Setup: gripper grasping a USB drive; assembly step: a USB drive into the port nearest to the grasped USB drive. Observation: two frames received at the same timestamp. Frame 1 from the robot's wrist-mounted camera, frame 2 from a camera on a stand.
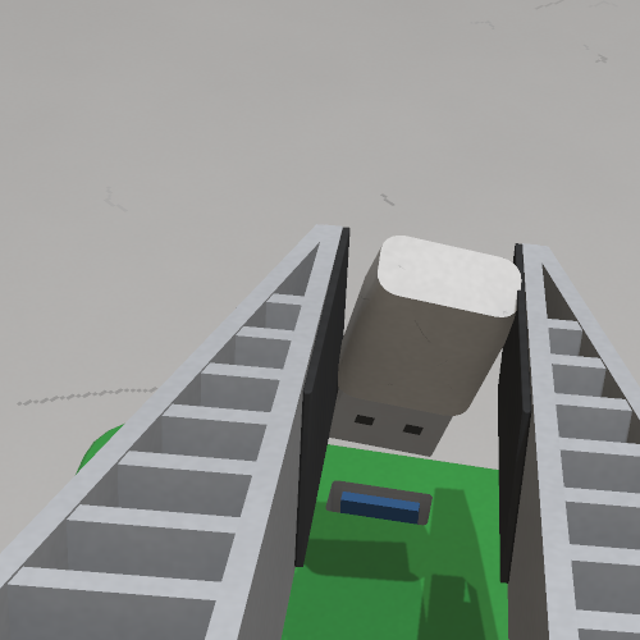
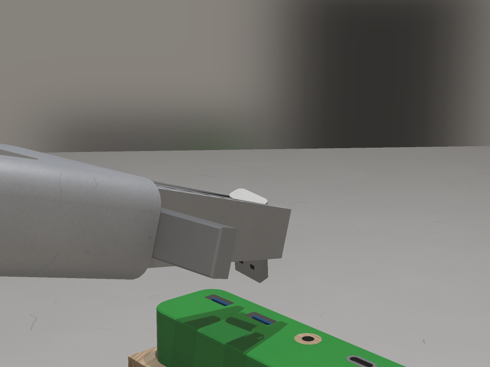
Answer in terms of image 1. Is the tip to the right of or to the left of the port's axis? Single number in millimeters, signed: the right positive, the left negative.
-0.4

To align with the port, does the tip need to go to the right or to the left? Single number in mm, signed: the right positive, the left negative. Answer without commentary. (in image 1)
0.4

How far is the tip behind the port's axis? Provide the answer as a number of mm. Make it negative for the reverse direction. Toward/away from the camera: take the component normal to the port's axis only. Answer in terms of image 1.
-5.0

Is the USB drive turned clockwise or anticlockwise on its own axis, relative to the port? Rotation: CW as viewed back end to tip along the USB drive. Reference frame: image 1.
Anticlockwise

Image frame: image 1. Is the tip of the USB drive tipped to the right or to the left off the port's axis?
Left

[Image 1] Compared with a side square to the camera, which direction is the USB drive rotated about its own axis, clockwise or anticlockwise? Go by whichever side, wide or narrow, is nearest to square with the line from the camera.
Anticlockwise

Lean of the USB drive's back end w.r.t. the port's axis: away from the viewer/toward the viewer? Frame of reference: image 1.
Toward

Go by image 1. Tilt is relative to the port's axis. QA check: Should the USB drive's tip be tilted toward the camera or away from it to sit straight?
The tip should be tilted 16° toward the camera.
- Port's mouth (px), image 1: (379, 502)
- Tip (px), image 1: (380, 430)
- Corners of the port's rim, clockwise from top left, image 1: (332, 479), (433, 494), (427, 525), (324, 510)
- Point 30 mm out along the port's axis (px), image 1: (392, 321)
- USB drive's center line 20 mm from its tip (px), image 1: (421, 340)
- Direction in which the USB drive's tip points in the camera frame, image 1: [-0.28, 0.50, 0.82]
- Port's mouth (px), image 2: (260, 318)
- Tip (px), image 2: (251, 273)
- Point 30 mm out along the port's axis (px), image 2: (262, 239)
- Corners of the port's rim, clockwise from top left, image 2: (244, 314), (254, 311), (277, 321), (267, 325)
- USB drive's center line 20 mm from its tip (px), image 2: (249, 227)
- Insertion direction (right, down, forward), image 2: [-0.01, 0.97, 0.23]
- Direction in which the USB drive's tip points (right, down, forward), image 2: [0.04, 0.85, 0.52]
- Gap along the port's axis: 18.2 mm
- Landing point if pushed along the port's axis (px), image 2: (251, 322)
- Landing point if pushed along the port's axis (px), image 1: (373, 534)

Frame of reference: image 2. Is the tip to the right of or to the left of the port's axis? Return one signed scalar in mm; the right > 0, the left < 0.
-3.6

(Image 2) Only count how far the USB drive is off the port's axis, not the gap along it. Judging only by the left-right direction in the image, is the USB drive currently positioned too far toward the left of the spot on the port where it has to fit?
Yes

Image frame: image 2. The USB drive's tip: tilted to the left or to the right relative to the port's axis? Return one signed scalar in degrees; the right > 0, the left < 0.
2

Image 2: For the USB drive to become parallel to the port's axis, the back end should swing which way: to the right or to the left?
Right
